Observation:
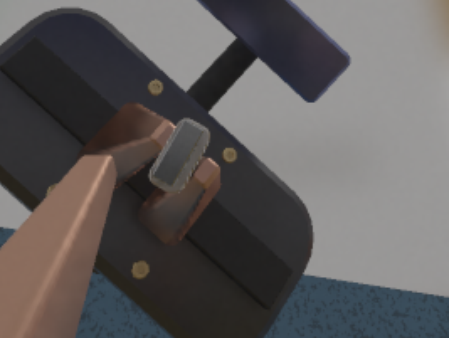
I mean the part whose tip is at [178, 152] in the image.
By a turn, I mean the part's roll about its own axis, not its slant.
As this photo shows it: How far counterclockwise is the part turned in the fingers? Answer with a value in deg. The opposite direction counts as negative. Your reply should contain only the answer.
+12

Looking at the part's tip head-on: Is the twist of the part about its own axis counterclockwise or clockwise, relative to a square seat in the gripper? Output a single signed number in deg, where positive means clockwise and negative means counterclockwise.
-12

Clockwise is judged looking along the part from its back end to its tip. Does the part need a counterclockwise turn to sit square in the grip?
Yes

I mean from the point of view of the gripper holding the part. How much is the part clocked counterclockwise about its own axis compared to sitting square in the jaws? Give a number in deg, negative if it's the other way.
-12
